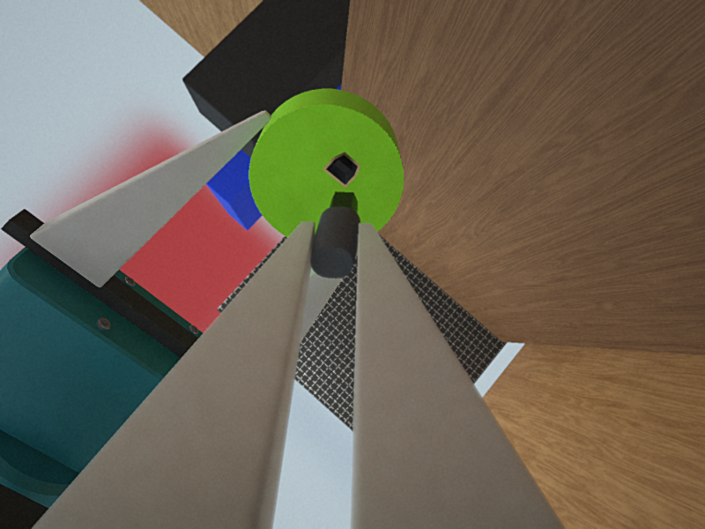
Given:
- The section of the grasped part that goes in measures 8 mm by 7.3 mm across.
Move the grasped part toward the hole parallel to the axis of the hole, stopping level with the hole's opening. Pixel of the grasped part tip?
(345, 177)

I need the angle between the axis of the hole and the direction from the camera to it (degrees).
22°

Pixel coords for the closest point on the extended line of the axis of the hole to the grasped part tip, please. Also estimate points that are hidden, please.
(342, 193)

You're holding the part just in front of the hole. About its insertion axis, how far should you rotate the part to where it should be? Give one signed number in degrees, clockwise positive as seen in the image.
+41°

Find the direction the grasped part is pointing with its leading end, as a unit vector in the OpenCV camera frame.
[0.08, -0.54, 0.84]

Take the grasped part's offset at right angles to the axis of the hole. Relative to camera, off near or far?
Far

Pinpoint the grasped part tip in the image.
(344, 202)

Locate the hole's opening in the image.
(343, 168)

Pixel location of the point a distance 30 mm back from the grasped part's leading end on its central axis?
(333, 255)
